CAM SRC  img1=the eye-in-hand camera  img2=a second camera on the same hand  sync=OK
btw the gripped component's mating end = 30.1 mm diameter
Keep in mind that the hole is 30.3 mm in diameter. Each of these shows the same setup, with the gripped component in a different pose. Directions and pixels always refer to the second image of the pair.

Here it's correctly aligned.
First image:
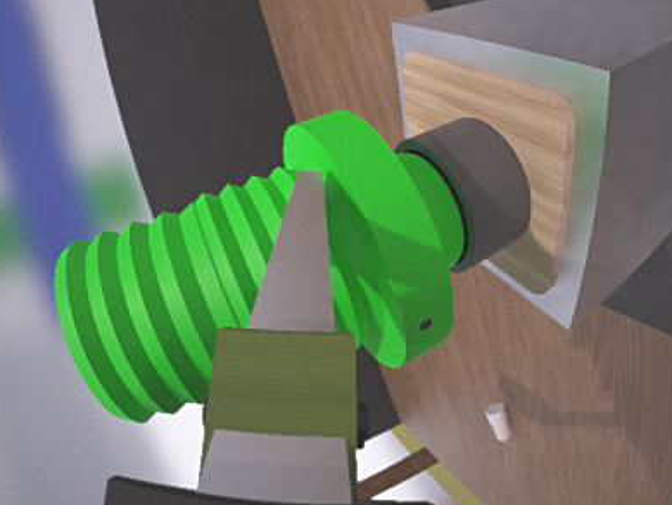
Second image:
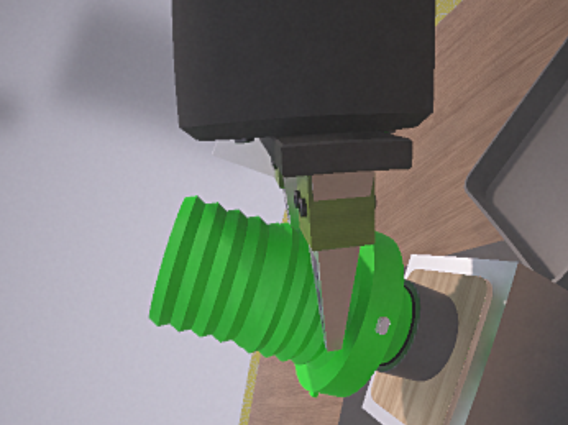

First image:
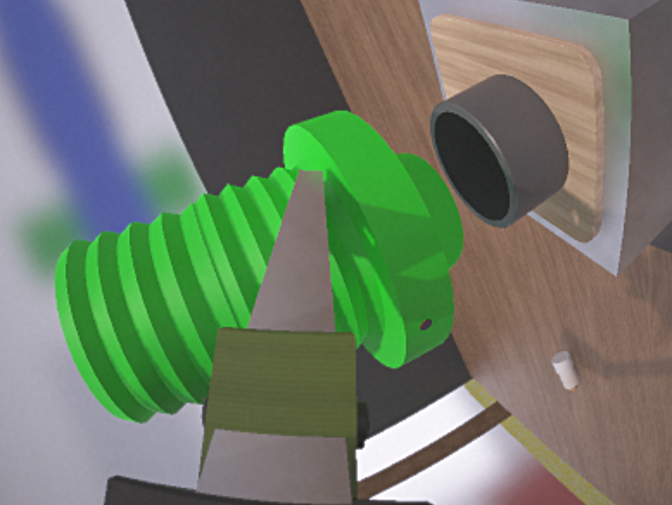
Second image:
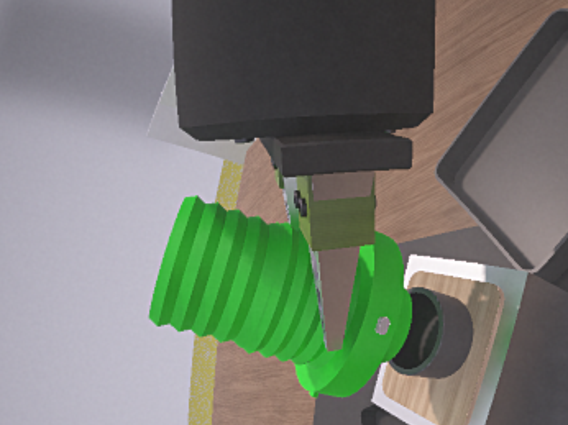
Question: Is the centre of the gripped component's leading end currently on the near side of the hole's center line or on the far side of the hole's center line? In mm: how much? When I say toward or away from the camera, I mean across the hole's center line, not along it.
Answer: near side, 3.9 mm
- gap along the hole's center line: 14.4 mm

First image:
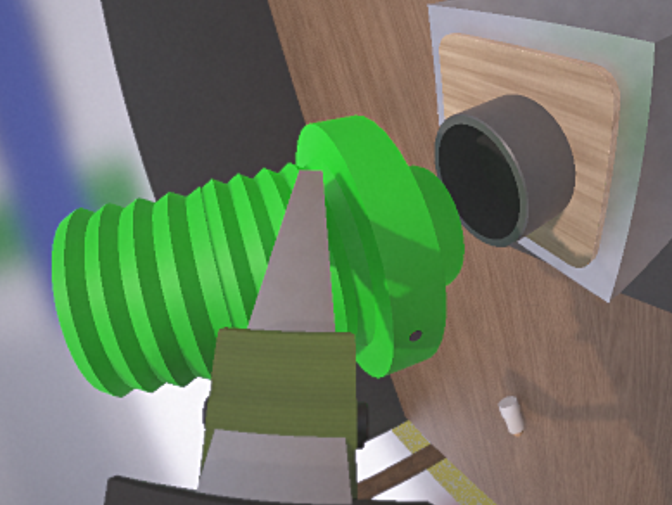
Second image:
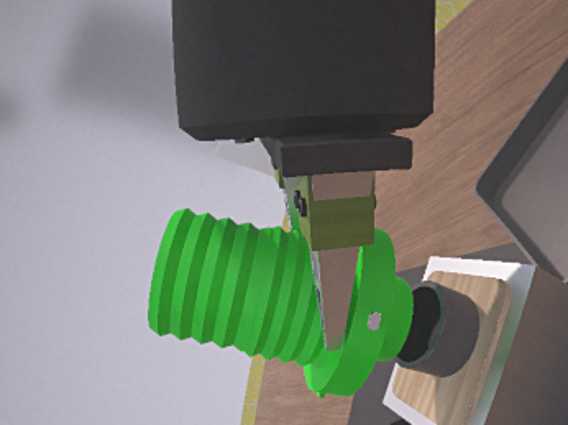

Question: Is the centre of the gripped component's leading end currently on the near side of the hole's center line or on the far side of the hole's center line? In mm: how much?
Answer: near side, 6.5 mm
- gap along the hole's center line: 13.3 mm
